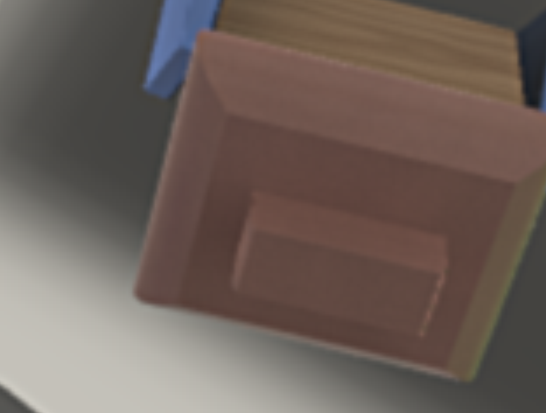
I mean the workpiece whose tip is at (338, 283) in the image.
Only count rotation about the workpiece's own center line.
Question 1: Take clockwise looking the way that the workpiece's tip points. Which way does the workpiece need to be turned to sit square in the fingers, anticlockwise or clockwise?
anticlockwise

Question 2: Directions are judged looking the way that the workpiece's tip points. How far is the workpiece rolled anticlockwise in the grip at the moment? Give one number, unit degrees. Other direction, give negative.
-11

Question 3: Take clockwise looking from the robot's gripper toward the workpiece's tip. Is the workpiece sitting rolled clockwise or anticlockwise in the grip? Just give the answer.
clockwise
